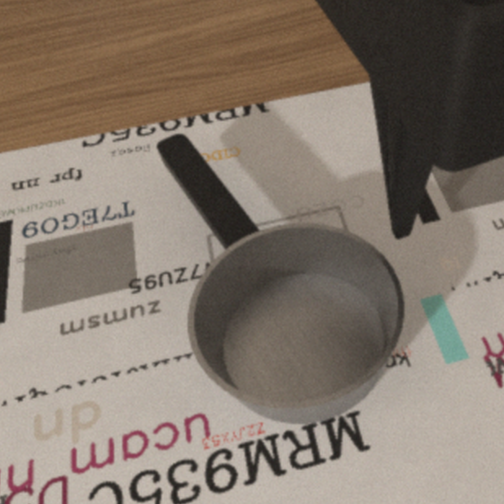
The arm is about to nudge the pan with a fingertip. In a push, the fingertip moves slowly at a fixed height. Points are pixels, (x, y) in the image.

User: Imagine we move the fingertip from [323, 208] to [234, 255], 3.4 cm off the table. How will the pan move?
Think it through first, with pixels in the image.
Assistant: In the image, it goes mostly left.
The center of mass is at [293, 317]. Projected to the push's height, it's at [289, 301].
The push's line passes above the center of mass.
Pushing left, above the center of mass, turns it counterclockwise.
Answer: It slides, and turns counterclockwise by about 20° (seen from above).
